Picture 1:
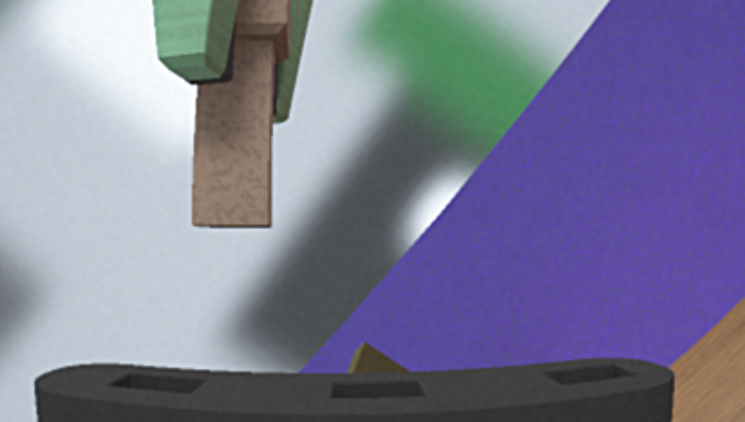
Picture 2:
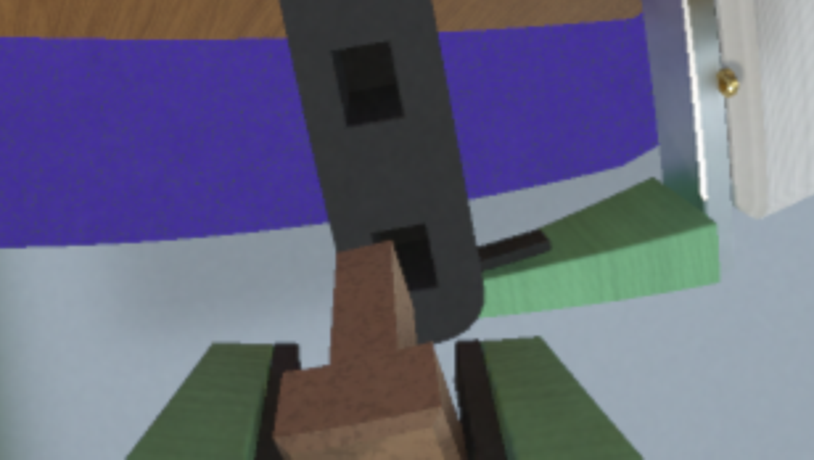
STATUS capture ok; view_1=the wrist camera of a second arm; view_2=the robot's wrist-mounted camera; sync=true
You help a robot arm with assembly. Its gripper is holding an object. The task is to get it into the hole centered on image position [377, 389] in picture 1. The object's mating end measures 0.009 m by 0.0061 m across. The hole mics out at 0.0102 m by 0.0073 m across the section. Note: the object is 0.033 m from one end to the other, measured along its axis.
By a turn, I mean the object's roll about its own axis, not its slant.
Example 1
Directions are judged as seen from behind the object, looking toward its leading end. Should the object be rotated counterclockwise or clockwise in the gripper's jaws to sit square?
clockwise

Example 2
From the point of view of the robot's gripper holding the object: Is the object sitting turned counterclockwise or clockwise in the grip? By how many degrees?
counterclockwise, 14.7°

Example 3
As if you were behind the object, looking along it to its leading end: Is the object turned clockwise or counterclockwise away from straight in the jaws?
counterclockwise
